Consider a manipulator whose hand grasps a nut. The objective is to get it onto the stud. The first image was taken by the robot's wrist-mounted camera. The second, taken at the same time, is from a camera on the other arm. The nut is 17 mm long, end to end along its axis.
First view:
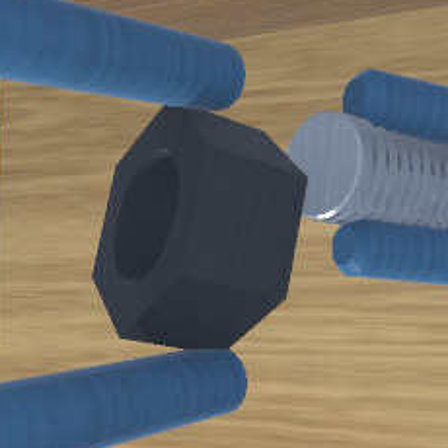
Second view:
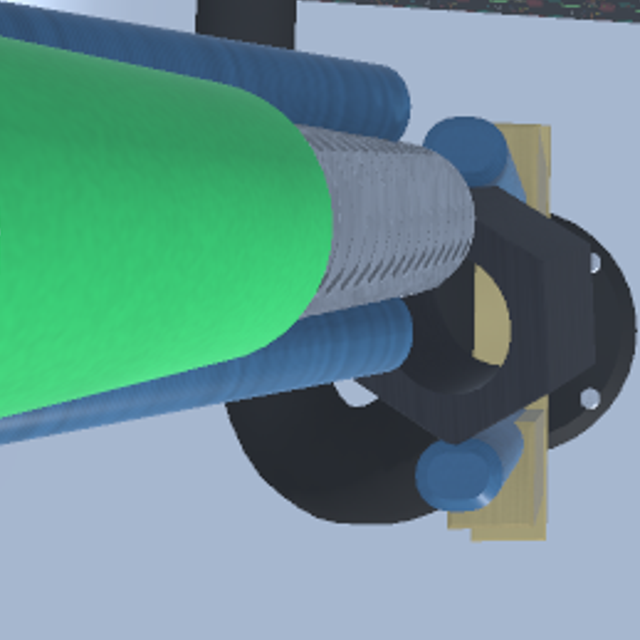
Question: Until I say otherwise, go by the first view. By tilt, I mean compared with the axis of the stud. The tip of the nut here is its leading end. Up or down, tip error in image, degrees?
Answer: Down 5°

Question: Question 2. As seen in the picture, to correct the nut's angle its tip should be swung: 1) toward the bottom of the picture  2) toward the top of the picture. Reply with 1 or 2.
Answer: 2

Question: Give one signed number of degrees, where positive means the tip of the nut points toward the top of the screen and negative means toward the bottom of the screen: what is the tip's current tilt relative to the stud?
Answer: -5

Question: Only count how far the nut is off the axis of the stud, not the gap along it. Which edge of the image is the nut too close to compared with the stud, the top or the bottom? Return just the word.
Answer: bottom

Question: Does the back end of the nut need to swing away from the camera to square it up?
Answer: No

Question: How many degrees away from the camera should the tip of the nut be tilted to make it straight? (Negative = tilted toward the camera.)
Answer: 12°

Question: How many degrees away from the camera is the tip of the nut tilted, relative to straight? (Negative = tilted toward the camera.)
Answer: -12°
